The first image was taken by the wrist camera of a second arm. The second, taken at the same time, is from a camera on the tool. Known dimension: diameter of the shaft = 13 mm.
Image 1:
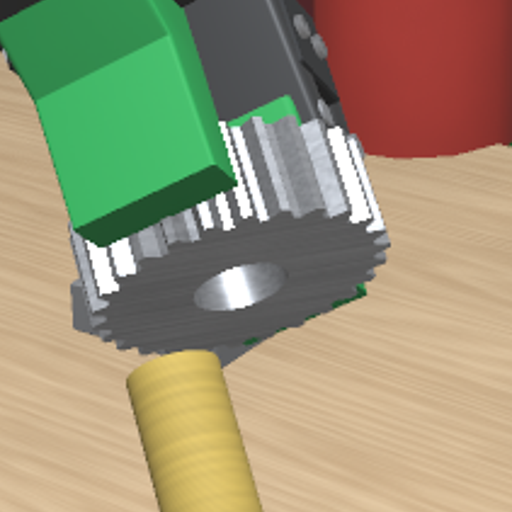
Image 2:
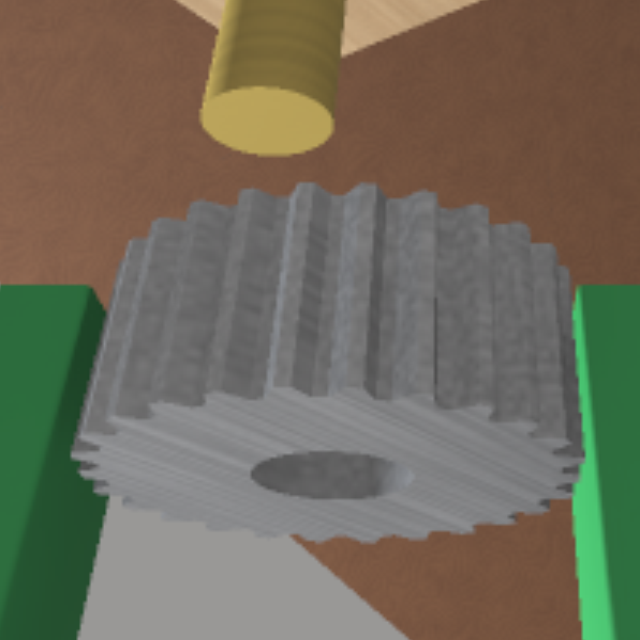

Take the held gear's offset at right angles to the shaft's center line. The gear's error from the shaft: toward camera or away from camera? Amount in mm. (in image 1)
Away from camera, 4.6 mm.
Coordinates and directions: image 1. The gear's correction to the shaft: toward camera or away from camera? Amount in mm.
Toward camera, 4.6 mm.
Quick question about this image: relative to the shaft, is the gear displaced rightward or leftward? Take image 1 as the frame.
It's displaced rightward.
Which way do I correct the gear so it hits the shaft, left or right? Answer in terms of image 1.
left
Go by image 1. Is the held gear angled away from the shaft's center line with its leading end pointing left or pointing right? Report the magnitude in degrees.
0°
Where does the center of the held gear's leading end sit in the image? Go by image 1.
(240, 287)
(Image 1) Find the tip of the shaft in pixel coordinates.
(172, 372)
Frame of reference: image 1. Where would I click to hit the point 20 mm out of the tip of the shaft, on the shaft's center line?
(136, 242)
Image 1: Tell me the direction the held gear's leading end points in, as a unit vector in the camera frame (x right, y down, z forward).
[0.22, 0.89, -0.39]
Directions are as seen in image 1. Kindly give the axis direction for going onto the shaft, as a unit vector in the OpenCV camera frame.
[0.22, 0.89, -0.39]
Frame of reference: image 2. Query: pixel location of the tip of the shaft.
(267, 122)
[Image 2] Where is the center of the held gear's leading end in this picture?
(347, 289)
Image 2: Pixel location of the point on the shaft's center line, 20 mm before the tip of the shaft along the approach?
(229, 357)
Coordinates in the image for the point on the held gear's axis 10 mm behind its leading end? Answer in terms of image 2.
(337, 415)
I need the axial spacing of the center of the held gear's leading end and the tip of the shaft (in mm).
11.1 mm
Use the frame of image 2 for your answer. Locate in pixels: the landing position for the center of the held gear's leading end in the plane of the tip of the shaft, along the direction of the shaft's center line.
(356, 172)
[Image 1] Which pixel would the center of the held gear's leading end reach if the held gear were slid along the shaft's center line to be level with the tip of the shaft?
(262, 359)
